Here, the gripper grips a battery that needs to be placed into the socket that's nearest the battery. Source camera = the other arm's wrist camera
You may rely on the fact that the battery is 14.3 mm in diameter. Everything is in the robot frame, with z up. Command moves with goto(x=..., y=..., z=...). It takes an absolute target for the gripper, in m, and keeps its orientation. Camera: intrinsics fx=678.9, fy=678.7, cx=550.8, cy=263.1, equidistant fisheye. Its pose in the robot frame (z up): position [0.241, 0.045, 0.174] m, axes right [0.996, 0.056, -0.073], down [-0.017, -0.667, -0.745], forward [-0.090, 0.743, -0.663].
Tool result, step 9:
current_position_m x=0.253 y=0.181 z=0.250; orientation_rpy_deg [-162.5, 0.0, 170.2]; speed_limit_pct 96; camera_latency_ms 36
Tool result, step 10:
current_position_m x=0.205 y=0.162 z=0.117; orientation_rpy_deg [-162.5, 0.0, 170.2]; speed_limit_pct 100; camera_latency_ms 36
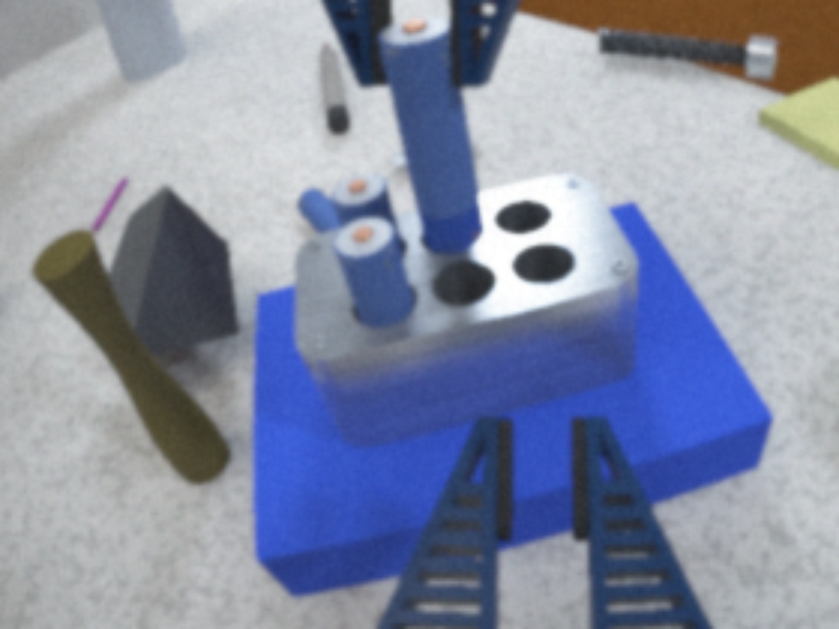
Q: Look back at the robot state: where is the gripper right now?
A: x=0.205 y=0.162 z=0.117
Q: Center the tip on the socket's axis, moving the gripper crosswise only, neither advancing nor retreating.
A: goto(x=0.205, y=0.162, z=0.117)
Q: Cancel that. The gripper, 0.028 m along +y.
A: goto(x=0.205, y=0.190, z=0.117)
